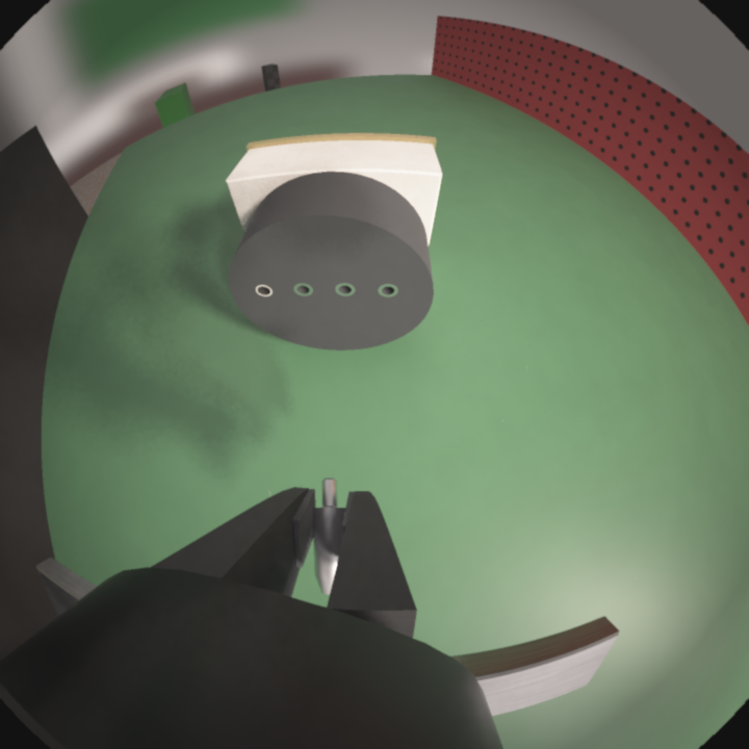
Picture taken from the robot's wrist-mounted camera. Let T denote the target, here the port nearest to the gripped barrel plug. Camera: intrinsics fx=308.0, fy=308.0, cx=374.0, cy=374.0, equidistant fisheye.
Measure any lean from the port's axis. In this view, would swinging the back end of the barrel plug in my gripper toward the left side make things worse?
No
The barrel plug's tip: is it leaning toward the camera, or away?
away
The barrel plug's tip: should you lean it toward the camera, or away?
toward
